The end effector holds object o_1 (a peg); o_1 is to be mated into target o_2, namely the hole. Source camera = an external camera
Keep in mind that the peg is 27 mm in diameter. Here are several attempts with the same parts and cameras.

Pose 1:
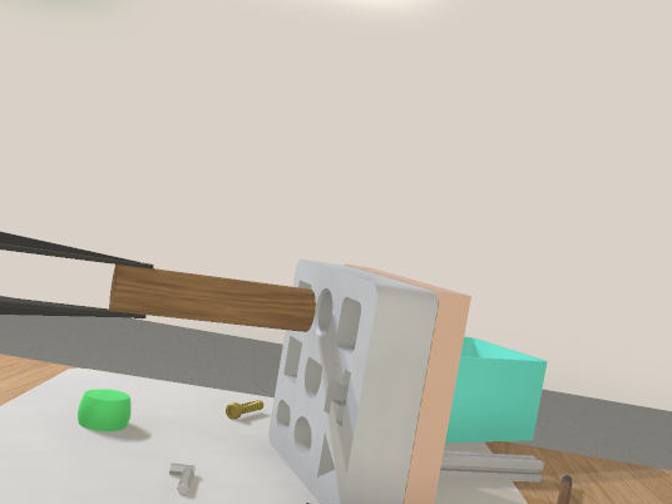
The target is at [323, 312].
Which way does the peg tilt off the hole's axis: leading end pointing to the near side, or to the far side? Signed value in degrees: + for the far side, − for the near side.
0.0

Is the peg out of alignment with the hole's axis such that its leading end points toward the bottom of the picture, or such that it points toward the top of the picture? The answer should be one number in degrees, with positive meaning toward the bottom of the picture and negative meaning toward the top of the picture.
0.0
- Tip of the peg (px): [307, 310]

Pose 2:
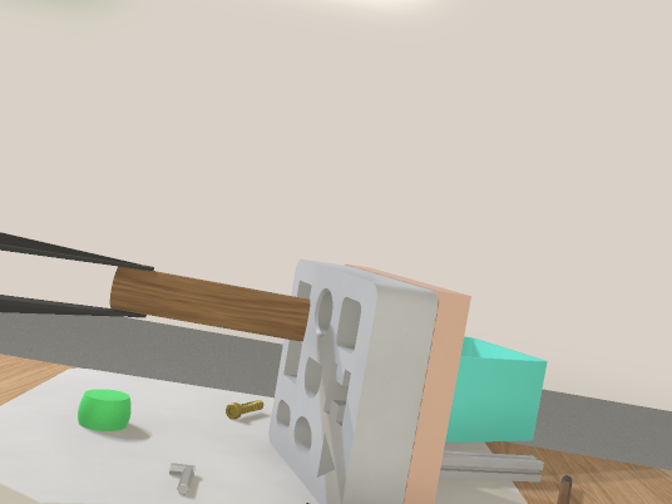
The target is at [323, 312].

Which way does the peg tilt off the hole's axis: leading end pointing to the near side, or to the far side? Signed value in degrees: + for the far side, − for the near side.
-15.5

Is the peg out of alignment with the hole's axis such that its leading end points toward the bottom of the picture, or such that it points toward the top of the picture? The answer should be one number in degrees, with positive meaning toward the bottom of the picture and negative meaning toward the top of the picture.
3.5
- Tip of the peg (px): [306, 320]

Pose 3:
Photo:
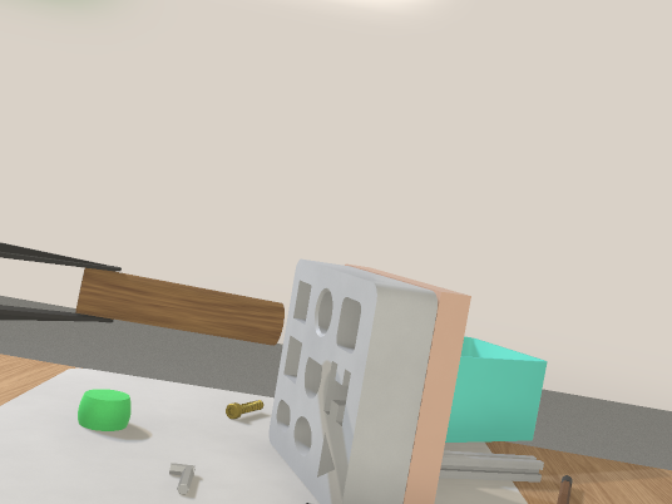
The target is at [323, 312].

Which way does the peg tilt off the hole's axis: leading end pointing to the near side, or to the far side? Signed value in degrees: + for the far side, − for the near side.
-1.6

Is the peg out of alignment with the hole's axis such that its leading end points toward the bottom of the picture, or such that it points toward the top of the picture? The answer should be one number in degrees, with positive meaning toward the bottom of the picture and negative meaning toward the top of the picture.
3.6
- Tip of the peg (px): [277, 324]

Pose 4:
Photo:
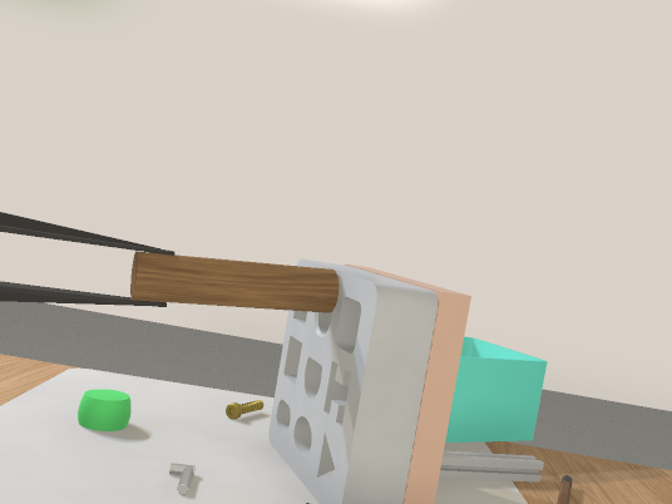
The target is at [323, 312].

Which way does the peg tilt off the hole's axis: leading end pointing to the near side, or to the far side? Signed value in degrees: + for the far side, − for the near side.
-0.2

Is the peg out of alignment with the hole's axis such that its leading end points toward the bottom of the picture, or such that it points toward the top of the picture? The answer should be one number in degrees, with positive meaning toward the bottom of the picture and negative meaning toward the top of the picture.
-2.9
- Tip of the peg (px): [330, 291]
